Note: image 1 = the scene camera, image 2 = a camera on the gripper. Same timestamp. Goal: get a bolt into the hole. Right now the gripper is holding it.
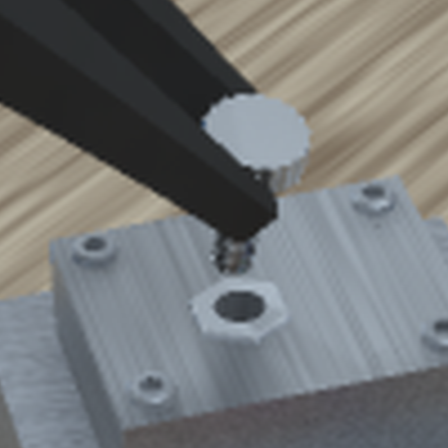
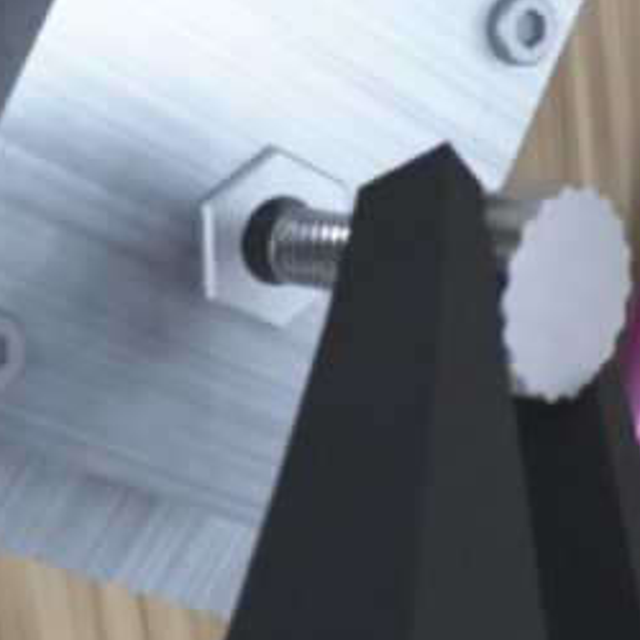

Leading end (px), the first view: (231, 261)
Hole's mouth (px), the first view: (239, 306)
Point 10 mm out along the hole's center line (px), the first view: (237, 248)
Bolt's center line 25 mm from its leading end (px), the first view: (257, 131)
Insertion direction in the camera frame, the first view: [0.01, 0.76, 0.65]
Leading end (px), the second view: (295, 245)
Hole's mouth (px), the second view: (281, 240)
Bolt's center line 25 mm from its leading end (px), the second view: (568, 293)
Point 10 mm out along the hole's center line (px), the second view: (353, 263)
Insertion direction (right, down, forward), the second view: [-0.63, -0.17, 0.75]
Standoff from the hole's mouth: 5.9 mm
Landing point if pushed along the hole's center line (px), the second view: (254, 232)
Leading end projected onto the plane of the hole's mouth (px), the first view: (232, 295)

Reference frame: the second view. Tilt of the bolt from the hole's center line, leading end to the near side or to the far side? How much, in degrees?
Near side, 12 degrees

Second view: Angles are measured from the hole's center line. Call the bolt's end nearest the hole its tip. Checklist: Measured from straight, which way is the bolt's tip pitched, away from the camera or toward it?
The tip is pitched 12° toward the camera.

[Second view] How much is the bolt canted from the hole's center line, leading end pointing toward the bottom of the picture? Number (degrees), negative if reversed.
6

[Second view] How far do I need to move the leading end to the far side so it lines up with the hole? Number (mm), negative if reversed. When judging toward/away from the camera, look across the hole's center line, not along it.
2.6

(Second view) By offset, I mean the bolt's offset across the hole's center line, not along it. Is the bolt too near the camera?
Yes
